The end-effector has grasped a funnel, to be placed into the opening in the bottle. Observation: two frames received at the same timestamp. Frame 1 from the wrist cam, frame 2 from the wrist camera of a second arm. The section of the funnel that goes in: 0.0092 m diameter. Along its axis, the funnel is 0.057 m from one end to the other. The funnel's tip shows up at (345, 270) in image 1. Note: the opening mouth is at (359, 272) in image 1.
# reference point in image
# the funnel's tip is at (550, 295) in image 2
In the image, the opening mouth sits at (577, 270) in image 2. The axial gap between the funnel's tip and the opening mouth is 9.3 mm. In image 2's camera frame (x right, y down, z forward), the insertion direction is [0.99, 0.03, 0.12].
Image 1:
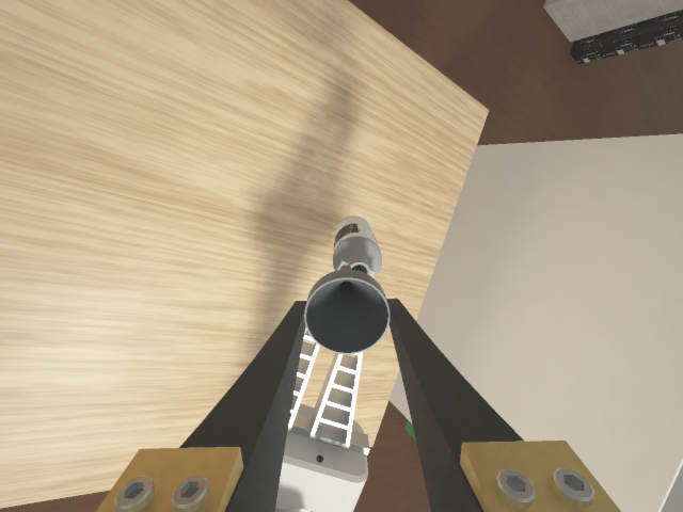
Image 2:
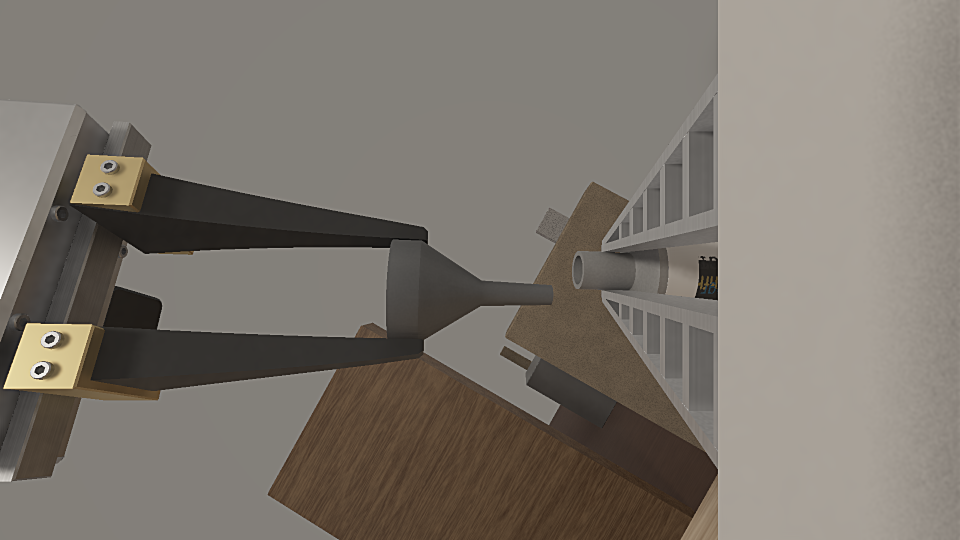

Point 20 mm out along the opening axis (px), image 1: (360, 285)
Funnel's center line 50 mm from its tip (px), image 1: (347, 309)
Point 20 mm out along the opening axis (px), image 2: (523, 268)
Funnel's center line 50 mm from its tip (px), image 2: (412, 291)
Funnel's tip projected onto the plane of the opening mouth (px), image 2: (575, 295)
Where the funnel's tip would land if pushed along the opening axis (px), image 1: (345, 265)
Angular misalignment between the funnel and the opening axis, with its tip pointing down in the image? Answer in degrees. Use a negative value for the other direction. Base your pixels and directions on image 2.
0
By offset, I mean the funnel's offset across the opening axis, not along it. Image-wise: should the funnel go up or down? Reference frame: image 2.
Up
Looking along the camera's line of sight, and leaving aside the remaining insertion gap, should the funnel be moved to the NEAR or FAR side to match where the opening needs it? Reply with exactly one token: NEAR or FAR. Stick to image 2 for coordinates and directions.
NEAR
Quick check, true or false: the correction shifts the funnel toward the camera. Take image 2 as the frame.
True
